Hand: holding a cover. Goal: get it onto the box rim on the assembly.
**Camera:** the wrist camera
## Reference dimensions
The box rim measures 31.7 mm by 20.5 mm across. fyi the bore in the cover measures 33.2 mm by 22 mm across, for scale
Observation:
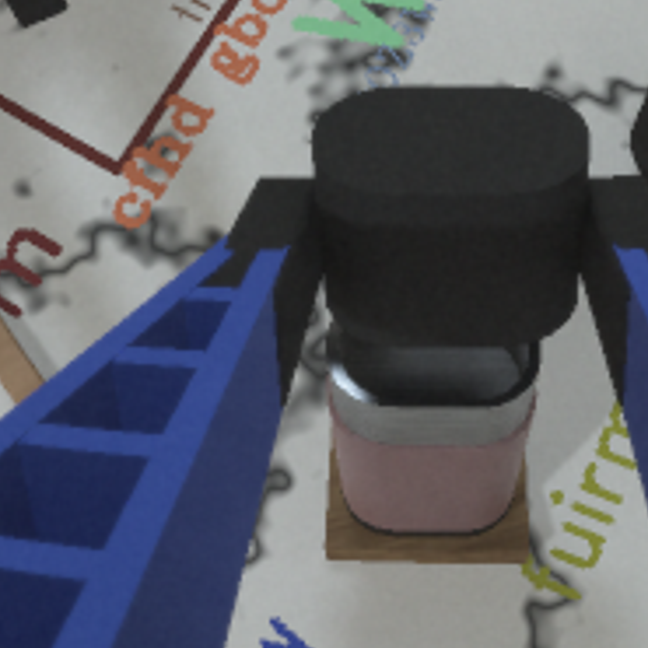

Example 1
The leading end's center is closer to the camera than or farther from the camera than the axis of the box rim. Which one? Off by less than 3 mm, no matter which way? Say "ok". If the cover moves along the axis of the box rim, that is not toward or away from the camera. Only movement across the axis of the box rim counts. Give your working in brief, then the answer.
Leading end at (451, 288), box rim at (433, 345)
Gap along the axis ≈ 9.8 mm
Pushed straight on, it lands at (449, 320)
Its miss has a component of 26.1 px farther from the camera
Scale that way ≈ 5.87 px/mm
Offset = 26.1 / 5.87 = 4.4 mm
Final answer: farther

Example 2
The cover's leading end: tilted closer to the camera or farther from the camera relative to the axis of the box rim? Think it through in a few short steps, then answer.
If it were straight, the cover would be seen about 30° from end-on
It's seen about 47° from end-on
Its back end leans 47 - 30 = 17° farther from the camera, so its leading end points closer to the camera
Final answer: closer

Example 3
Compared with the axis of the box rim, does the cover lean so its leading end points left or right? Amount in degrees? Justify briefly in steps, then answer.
Leading end at (451, 288)
20 mm back along its center line: (450, 177)
If it were straight, that would be at (456, 211)
The difference has a component of 7.7 px left
At about 7.75 px/mm, that's 7.7 / 7.75 = 1.0 mm
Its back end leans asin(1.0 / 20) = 3° that way, so its leading end points right
Final answer: right, 3°

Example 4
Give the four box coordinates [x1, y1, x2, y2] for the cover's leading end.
[325, 233, 577, 349]

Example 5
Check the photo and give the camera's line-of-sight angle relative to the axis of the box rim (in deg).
26°
